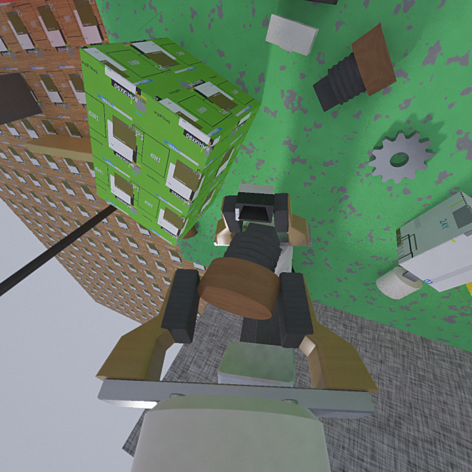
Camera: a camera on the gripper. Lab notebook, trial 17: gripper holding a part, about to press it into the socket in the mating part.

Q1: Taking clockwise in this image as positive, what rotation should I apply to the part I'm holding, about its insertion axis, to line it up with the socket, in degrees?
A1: +6°
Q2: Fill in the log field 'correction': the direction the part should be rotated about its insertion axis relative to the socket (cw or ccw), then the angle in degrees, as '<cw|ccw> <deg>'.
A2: cw 6
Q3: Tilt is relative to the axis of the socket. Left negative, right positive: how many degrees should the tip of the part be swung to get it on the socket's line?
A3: -14°
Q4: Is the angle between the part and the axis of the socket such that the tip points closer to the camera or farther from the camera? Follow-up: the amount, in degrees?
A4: 3° closer
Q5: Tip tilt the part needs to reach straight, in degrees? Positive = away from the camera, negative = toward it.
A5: +3°
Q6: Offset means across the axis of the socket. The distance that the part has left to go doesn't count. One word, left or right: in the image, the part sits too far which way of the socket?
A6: right
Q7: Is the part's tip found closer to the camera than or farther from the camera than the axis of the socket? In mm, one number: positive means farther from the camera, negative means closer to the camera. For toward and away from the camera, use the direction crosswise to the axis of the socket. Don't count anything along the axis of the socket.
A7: -8.3
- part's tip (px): (262, 231)
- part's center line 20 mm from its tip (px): (251, 256)
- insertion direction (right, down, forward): [0.13, -0.70, 0.70]
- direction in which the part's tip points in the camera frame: [0.36, -0.69, 0.63]
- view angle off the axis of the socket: 39°
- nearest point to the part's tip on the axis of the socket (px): (251, 240)
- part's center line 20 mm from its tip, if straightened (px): (260, 257)
